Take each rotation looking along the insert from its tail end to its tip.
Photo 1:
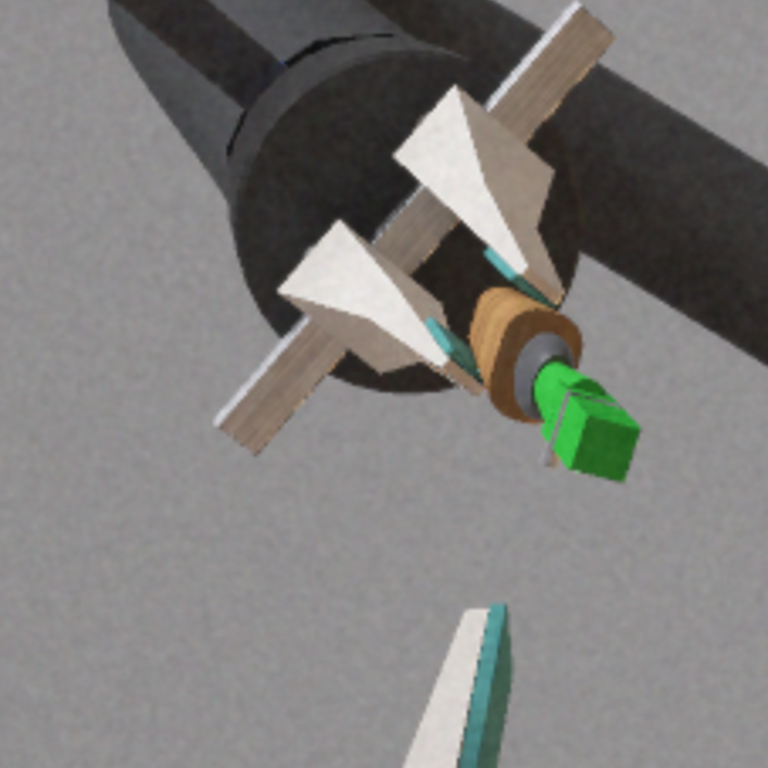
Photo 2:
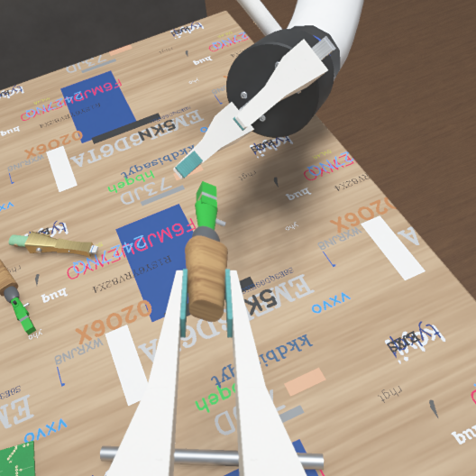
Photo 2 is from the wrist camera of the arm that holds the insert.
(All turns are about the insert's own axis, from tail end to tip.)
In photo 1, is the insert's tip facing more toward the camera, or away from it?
Toward
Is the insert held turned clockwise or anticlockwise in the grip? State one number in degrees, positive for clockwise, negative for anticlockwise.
24
